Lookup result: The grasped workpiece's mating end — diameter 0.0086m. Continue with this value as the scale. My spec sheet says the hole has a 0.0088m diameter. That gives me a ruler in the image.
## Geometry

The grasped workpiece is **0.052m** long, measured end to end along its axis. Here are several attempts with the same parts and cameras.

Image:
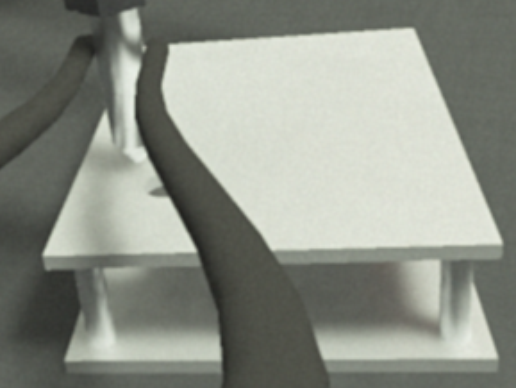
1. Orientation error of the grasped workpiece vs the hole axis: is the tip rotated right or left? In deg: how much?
1° right
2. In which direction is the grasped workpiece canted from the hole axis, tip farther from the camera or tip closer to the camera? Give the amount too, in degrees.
6° farther

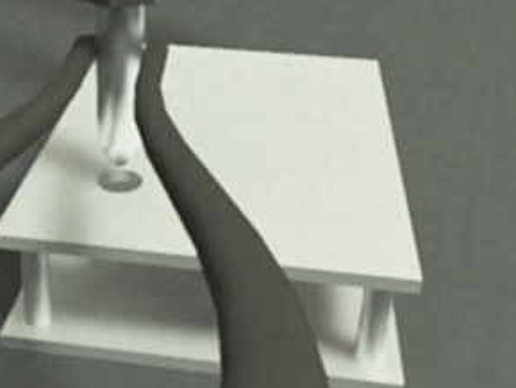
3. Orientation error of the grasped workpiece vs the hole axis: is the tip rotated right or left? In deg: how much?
0°
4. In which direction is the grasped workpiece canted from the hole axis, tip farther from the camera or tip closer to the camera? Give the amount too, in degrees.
0°

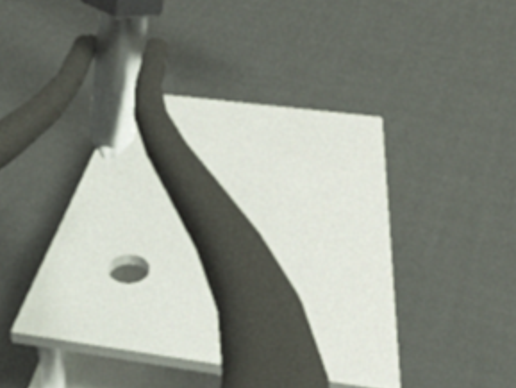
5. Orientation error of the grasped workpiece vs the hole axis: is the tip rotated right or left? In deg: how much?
6° left
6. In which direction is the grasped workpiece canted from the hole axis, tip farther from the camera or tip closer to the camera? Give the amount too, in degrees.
1° farther
